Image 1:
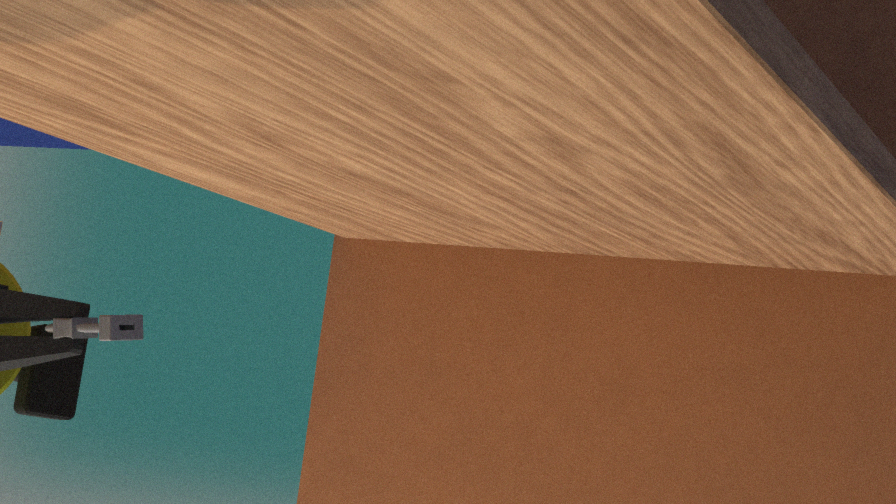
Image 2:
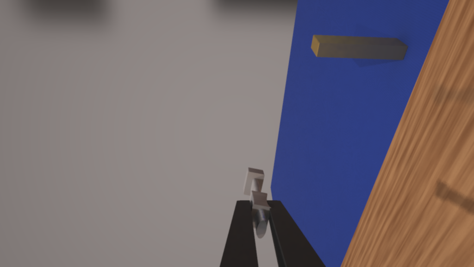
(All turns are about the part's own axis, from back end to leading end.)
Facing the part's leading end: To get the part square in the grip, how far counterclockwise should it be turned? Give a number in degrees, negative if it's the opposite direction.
-11
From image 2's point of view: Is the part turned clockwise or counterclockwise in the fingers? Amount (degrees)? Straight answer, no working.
Clockwise, 11°
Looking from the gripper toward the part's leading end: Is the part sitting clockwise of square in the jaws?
Yes
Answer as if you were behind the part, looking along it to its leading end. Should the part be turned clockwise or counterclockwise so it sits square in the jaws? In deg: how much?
Counterclockwise, 11°
